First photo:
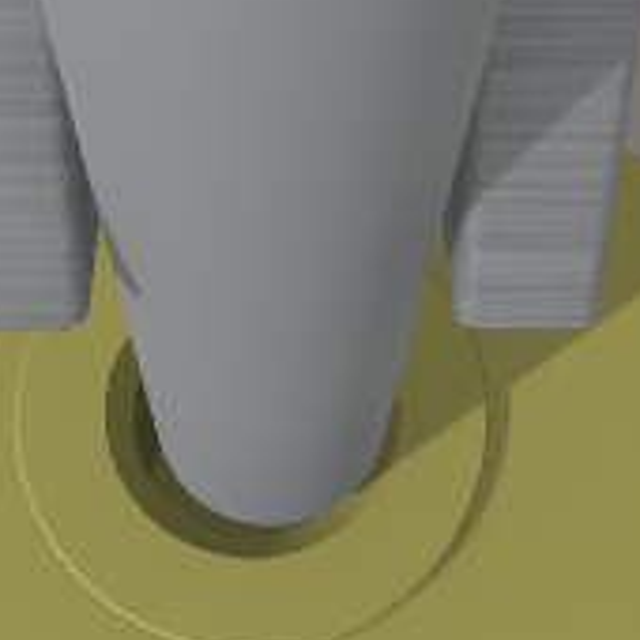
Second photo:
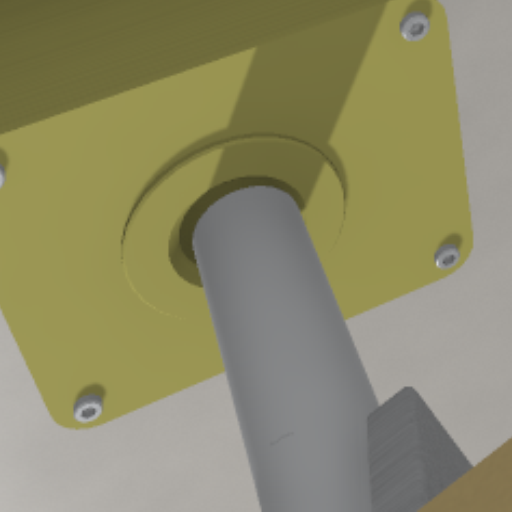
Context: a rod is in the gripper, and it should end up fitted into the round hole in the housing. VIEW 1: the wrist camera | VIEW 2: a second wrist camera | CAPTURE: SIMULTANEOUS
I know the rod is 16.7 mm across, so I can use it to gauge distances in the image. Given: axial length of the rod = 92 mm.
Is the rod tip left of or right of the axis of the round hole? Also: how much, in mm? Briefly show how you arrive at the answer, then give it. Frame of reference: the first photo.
Tip at [271, 411], round hole at [252, 410]
Gap along the axis ≈ 0.3 mm
Pushed straight in, it lands at [270, 412]
Its miss has a component of 18.2 px right
Scale that way ≈ 13.76 px/mm
Offset = 18.2 / 13.76 = 1.3 mm
Final answer: right, 1.3 mm

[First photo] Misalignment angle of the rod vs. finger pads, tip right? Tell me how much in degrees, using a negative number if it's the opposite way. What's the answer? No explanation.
0

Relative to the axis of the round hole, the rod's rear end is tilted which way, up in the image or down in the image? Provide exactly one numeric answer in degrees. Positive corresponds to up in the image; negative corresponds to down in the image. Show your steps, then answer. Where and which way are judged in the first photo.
Tip at [271, 411]
50 mm back along its center line: [271, 157]
If it were straight, that would be at [290, 157]
The difference has a component of 0.6 px down in the image
At about 20.21 px/mm, that's 0.6 / 20.21 = 0.0 mm
Its rear end leans asin(0.0 / 50) = 0° that way
Final answer: 0
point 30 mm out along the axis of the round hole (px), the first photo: [257, 286]
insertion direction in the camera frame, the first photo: [-0.02, 0.32, 0.95]
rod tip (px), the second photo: [247, 230]
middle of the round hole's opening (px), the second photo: [239, 233]
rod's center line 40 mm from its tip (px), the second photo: [332, 484]
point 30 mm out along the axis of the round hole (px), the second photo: [299, 408]
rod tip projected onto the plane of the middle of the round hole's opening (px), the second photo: [246, 228]
